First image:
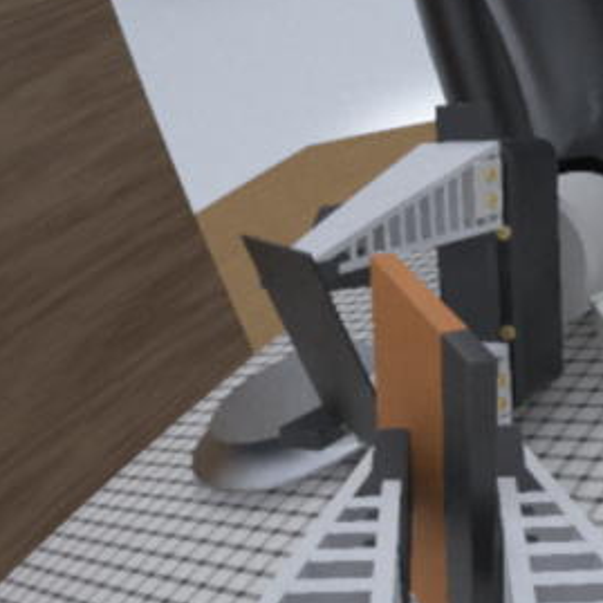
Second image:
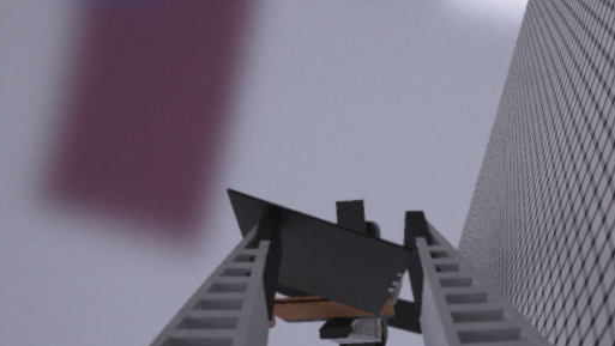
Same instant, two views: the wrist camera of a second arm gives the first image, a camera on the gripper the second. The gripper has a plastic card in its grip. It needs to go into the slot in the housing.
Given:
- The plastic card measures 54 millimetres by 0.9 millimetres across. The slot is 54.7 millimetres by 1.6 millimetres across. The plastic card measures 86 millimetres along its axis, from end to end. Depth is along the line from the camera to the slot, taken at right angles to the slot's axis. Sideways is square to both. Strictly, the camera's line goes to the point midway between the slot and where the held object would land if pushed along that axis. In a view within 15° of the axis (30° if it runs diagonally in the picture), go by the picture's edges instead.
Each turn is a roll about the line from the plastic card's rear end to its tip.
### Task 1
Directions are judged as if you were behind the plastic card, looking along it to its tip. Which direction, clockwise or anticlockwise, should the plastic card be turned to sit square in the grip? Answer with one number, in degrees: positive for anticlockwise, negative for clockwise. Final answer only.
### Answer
19
